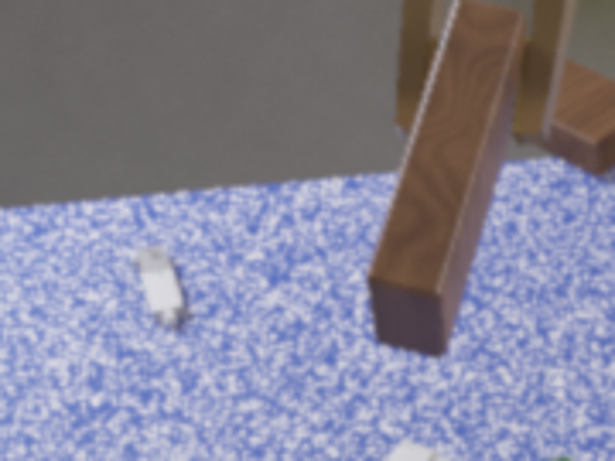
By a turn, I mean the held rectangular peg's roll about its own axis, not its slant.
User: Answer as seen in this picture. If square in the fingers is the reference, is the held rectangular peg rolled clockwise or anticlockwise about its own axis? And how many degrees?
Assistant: 9° clockwise

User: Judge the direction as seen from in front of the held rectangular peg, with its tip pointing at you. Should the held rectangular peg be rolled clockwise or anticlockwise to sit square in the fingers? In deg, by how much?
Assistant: 9° anticlockwise

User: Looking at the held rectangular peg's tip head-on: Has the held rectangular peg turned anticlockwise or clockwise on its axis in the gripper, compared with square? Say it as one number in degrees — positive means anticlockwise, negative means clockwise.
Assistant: -9

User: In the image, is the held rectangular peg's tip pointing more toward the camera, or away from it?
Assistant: Toward
